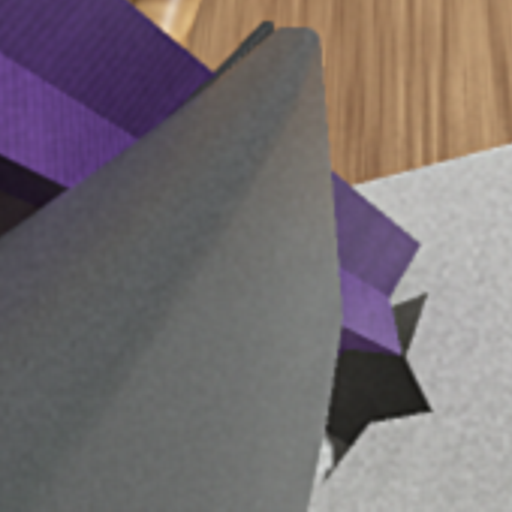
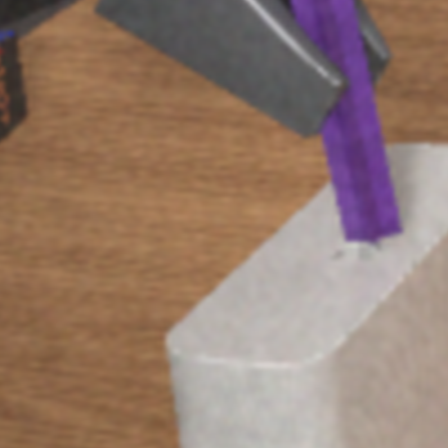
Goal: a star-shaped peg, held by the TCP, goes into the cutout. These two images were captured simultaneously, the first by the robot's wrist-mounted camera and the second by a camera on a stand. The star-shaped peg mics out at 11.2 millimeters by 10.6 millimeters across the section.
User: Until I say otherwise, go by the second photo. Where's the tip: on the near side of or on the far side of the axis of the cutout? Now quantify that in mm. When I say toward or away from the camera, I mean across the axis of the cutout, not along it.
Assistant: near side, 2 mm
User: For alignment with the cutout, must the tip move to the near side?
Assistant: no
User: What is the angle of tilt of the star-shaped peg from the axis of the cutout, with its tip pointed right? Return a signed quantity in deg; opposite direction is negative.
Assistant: 6
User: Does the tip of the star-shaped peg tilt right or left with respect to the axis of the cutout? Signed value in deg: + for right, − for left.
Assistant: 6
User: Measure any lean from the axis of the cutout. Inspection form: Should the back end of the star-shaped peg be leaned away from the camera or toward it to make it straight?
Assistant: The back end should be leaned 3° toward the camera.
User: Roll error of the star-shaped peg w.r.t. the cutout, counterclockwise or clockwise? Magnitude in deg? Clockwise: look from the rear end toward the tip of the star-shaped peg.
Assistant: clockwise, 15°
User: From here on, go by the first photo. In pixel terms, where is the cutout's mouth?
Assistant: [353, 372]
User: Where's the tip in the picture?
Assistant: [345, 299]
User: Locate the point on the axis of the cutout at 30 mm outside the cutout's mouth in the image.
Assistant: [177, 235]
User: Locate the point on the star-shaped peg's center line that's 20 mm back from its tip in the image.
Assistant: [240, 240]
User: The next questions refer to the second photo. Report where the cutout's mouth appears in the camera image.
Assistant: [360, 248]
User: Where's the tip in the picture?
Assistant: [375, 234]
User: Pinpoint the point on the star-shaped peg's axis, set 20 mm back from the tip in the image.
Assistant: [354, 141]
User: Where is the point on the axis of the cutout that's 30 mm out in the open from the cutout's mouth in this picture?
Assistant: [345, 107]
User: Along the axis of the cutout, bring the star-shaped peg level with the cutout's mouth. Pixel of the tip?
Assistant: [377, 251]
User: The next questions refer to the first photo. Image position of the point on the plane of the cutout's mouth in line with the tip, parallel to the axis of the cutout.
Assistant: [360, 313]
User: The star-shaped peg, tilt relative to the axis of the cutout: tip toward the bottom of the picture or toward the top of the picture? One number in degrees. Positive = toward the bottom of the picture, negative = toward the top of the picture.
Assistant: -6
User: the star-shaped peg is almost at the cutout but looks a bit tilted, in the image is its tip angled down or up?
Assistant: its tip is angled up.
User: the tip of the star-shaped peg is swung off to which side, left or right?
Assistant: left
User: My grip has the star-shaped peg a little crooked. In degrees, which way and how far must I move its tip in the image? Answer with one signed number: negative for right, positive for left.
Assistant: -2°
